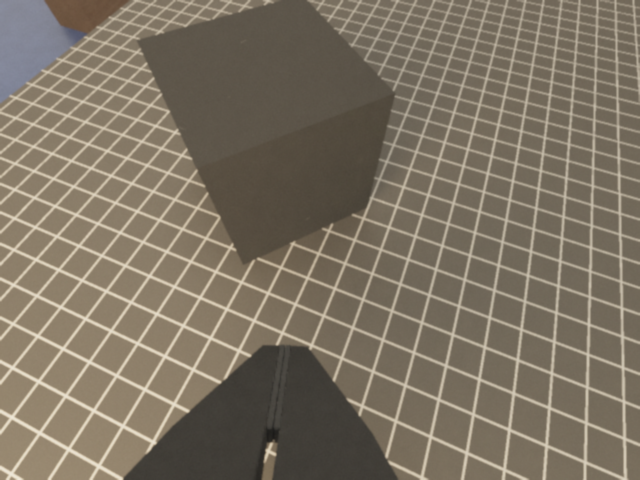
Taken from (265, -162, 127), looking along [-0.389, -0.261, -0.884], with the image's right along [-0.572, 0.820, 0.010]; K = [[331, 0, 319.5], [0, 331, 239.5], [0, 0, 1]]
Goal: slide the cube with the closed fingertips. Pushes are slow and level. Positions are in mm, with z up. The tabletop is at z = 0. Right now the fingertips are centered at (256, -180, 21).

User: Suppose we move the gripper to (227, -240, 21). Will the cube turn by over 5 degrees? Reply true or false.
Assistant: true

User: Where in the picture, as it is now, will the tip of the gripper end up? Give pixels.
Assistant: (208, 196)

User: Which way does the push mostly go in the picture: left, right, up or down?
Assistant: up
